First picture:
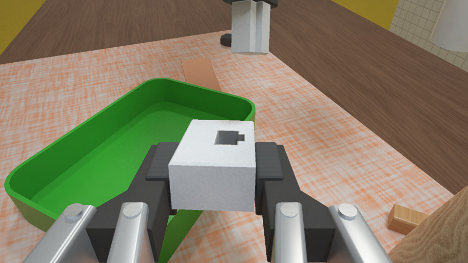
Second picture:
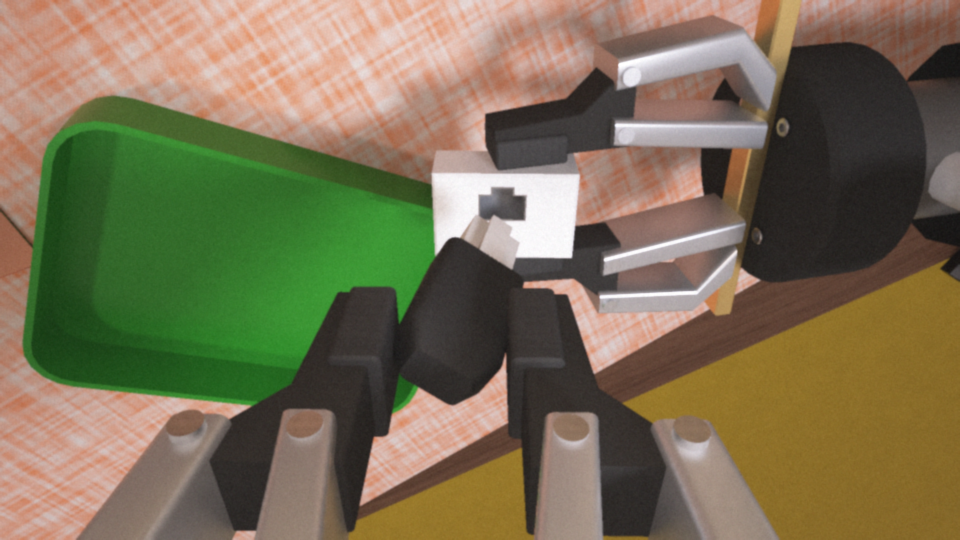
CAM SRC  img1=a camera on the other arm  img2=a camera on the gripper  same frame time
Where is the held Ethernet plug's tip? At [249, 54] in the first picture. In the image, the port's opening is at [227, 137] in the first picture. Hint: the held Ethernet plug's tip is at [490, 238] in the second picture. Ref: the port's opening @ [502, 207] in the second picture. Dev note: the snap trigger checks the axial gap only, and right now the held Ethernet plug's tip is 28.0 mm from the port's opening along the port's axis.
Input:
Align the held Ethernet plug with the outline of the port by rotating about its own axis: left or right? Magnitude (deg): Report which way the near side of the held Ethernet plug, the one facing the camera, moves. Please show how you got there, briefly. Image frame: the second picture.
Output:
Across its tip, its midline runs from [468, 224] to [512, 251]
Matched to the port, that would run from [465, 235] to [516, 240]
So it's rolled about 31° right
Answer: 31° left
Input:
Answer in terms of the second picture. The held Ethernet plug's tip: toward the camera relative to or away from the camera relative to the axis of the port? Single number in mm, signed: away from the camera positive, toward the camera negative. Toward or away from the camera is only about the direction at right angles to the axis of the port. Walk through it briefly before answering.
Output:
The second picture: tip at [490, 238], port at [502, 207]
The first picture: tip at [249, 54], port at [227, 137]
Let g be the gap along the axis, d the offset away from the second picture's camera, and s the offset to the right in the second picture
s ≈ -2.9 mm
In the second picture it looks 6.5 mm out along the axis: 0.46 g + 0.89 d + 0.02 s = 6.5
In the first picture it looks 26.9 mm out along the axis: 0.92 g + 0.01 d - 0.39 s = 26.9
Solving: g = 28.1 mm, d = -7.1 mm
Answer: -7.1
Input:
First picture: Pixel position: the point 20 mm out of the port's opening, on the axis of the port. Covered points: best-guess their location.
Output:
[227, 80]
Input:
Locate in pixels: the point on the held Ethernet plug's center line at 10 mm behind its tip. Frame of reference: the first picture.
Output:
[250, 21]
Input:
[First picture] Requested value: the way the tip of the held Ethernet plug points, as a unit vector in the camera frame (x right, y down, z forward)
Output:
[-0.02, 0.98, 0.18]
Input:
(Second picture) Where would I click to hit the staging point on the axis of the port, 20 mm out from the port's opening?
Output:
[503, 246]
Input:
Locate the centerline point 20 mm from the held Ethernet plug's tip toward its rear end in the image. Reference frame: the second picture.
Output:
[470, 288]
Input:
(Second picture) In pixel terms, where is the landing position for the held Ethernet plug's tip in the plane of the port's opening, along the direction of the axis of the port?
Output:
[490, 183]
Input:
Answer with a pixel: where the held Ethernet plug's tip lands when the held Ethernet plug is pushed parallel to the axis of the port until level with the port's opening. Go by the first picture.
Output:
[247, 134]
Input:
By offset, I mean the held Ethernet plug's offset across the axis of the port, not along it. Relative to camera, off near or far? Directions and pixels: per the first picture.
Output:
Far
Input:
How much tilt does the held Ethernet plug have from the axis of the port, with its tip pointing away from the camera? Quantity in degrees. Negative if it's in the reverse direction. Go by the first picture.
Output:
-11
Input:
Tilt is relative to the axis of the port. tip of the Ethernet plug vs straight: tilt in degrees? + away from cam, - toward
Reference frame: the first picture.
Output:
-11°
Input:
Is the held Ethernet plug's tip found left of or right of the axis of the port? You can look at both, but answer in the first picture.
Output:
Right
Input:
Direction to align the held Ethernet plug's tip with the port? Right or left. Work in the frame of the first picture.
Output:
Left
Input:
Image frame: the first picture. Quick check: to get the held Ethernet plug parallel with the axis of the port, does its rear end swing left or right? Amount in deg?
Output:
0°
